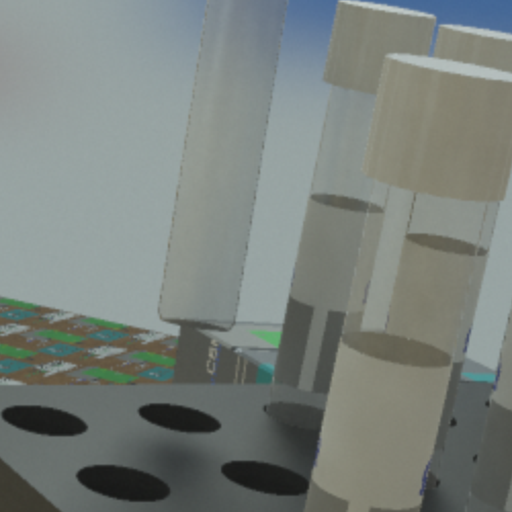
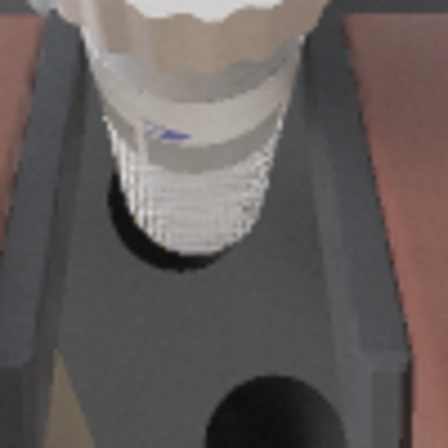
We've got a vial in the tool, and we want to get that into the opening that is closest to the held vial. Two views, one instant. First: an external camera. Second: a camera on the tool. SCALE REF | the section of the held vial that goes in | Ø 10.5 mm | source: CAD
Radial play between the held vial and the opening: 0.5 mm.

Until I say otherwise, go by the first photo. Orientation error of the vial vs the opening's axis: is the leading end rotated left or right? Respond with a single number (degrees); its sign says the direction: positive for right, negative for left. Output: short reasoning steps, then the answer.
Leading end at [195, 324]
30 mm back along its center line: [230, 102]
If it were straight, that would be at [236, 105]
The difference has a component of 5.8 px left
At about 7.65 px/mm, that's 5.8 / 7.65 = 0.8 mm
Its back end leans asin(0.8 / 30) = 2° that way, so its leading end points right
Final answer: 2
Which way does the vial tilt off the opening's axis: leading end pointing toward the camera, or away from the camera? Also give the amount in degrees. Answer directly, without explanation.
9° toward
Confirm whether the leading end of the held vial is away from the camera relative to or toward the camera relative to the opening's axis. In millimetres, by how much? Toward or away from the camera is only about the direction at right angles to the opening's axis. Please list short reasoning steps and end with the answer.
Leading end at [195, 324], opening at [179, 418]
Gap along the axis ≈ 13.1 mm
Pushed straight in, it lands at [177, 416]
Its miss has a component of 1.5 px away from the camera
Scale that way ≈ 2.25 px/mm
Offset = 1.5 / 2.25 = 0.7 mm
Final answer: 0.7 mm away
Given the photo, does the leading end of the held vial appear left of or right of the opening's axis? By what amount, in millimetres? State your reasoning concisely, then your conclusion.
Leading end at [195, 324], opening at [179, 418]
Gap along the axis ≈ 13.1 mm
Pushed straight in, it lands at [177, 416]
Its miss has a component of 1.7 px left
Scale that way ≈ 7.4 px/mm
Offset = 1.7 / 7.4 = 0.2 mm
Final answer: 0.2 mm left
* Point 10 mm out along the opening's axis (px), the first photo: [192, 348]
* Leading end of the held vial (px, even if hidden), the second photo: [194, 184]
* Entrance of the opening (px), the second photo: [178, 200]
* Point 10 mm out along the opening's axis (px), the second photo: [197, 188]
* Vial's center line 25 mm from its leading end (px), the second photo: [194, 141]
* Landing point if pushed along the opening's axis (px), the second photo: [170, 201]
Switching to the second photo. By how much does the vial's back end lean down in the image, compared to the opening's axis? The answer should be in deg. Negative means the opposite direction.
-1
